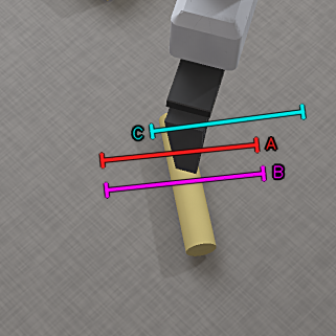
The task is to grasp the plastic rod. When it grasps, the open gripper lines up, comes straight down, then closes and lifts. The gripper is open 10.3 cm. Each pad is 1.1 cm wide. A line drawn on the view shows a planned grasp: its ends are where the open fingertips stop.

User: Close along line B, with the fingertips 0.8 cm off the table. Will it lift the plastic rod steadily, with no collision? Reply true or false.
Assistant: true
